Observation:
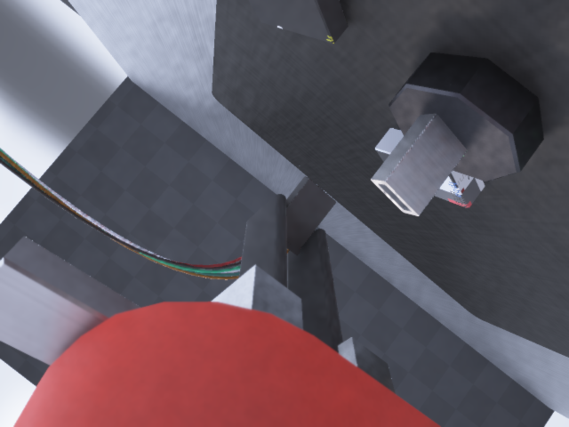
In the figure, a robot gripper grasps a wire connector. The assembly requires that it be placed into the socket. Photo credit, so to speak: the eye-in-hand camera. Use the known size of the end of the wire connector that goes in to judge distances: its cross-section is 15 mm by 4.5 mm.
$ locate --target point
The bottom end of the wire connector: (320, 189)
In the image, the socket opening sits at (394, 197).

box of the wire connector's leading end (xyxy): [304, 175, 337, 202]
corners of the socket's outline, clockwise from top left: (377, 183), (385, 184), (412, 211), (403, 209)
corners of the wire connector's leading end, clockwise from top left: (304, 175), (309, 178), (337, 202), (331, 199)
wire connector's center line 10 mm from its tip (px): (303, 210)
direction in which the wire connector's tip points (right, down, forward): [0.61, -0.79, 0.02]
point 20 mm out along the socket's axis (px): (361, 242)
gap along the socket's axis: 13.1 mm
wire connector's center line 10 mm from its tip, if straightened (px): (304, 210)

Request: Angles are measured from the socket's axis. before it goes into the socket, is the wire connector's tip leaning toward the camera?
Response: yes

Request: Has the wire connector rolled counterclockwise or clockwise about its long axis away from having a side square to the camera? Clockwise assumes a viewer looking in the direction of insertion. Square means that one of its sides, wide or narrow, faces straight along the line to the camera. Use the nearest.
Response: clockwise

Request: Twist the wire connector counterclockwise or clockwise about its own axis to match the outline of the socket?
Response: counterclockwise

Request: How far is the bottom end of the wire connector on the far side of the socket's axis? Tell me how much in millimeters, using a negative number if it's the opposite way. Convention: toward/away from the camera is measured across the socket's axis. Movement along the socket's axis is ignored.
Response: 1.8

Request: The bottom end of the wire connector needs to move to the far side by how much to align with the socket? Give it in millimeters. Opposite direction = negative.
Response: -1.8
